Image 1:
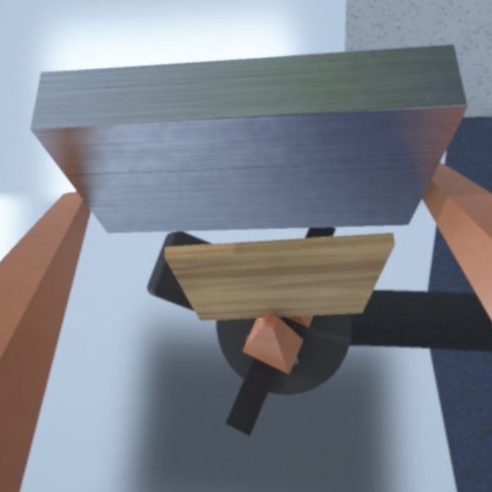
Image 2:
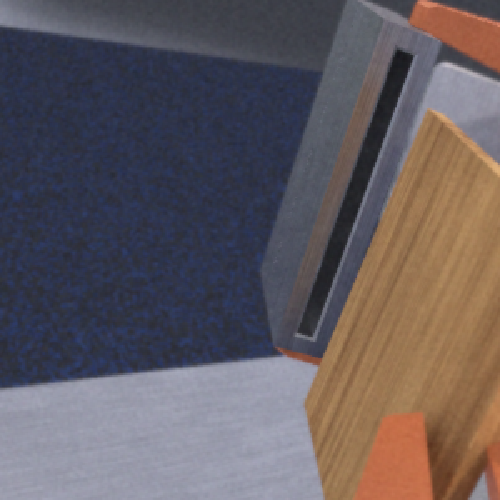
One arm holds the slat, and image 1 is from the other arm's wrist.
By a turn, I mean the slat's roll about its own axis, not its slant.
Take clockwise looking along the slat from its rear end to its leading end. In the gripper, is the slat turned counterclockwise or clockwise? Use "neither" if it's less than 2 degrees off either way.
clockwise
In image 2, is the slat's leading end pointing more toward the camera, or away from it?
away
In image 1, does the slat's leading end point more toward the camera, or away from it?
toward
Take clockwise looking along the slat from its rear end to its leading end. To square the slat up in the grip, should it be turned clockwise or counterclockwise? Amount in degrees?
28 degrees counterclockwise
